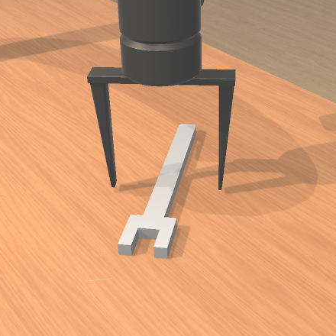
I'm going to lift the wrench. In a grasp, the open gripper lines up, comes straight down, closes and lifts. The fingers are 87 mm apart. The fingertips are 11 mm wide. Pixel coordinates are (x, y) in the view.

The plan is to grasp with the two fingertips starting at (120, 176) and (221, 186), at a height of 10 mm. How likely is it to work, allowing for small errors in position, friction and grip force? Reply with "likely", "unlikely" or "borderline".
borderline
